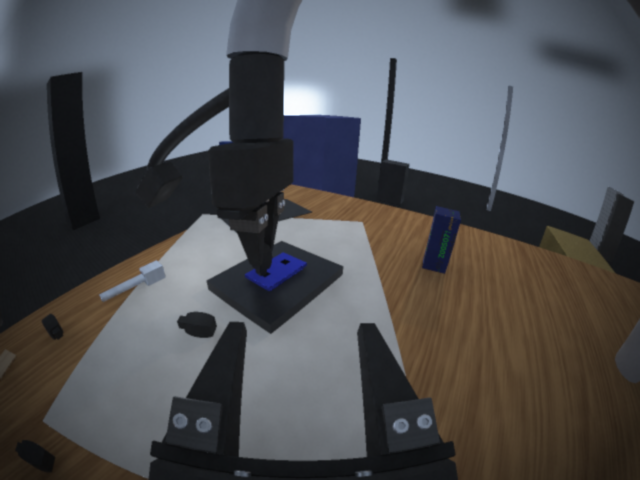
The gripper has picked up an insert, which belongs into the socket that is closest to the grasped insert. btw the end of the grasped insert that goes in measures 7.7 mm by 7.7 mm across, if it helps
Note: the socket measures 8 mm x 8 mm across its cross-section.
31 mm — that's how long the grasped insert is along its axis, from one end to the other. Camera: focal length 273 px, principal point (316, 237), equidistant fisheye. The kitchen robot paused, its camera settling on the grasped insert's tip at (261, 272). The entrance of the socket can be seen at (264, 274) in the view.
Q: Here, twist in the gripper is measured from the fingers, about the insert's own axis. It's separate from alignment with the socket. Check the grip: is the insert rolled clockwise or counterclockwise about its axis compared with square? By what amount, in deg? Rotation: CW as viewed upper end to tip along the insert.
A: Hard to tell from this view: probably between 40° clockwise and 9° counterclockwise. I'd look again from closer, or from another side.
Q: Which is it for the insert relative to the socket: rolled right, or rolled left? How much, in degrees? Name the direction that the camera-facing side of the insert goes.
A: Can't tell exactly from this view: probably between 13° left and 36° right. A closer look or another angle would help.
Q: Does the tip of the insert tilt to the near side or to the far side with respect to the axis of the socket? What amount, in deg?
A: Can't tell exactly from this view: somewhere between 7° to the near side and 28° to the far side. A closer look or another angle would help.
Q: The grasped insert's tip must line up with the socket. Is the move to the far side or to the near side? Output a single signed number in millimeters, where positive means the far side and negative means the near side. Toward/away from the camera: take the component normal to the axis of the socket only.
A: -1.2
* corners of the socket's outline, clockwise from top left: (258, 274), (264, 270), (271, 273), (264, 277)
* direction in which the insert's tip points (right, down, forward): [-0.08, 0.84, 0.53]
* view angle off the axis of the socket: 55°
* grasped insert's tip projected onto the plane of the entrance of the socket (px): (261, 273)
